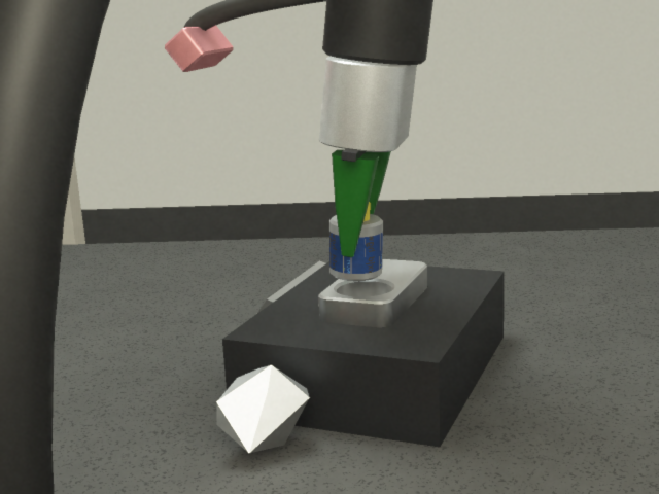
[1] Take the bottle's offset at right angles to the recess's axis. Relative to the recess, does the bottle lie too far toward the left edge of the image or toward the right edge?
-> It lies too far toward the left edge.
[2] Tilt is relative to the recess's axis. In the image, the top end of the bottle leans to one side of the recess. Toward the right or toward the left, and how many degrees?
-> Toward the right, 3°
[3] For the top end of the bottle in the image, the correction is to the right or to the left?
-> left
